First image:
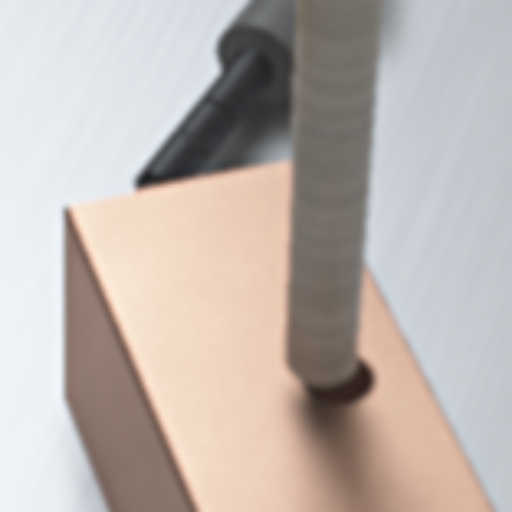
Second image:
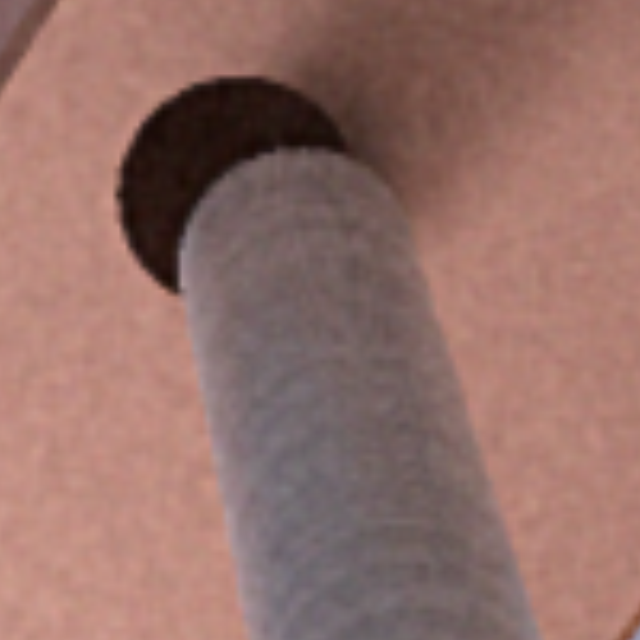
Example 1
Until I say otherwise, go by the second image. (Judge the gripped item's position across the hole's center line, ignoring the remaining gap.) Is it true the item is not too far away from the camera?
No
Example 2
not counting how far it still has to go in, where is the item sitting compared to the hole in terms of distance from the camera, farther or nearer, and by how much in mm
farther, 1.4 mm
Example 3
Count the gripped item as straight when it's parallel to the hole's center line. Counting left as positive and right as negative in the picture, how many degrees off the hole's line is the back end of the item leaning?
-3°
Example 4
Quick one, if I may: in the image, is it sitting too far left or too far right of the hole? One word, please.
right
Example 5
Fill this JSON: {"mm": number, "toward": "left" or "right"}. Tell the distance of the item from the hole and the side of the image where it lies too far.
{"mm": 1.9, "toward": "right"}
